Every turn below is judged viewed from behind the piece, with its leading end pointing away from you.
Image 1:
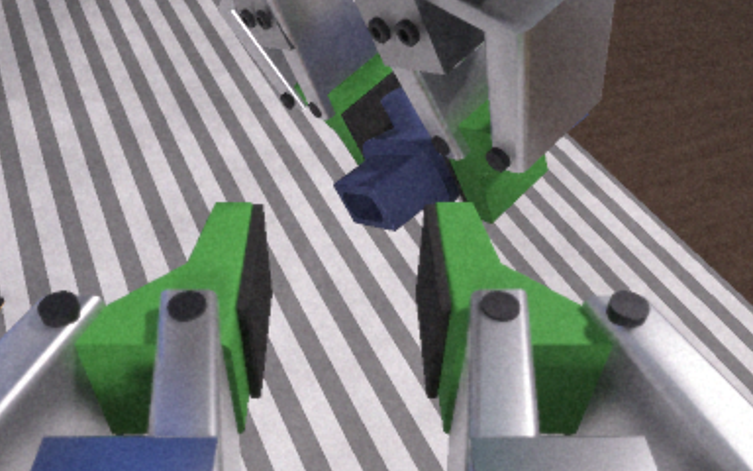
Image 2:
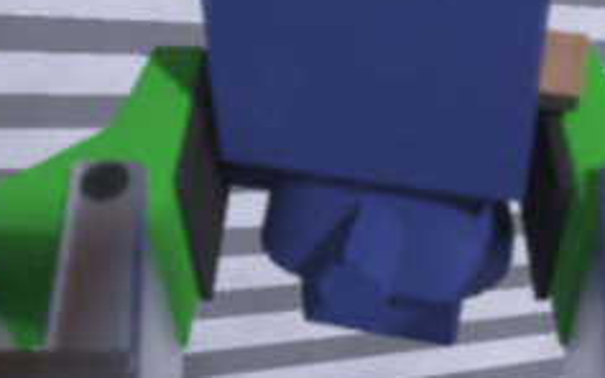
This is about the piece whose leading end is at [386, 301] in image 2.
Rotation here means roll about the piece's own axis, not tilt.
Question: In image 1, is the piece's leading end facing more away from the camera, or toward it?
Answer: toward
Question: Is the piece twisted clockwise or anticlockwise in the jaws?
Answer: clockwise
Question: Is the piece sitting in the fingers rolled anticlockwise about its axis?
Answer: no
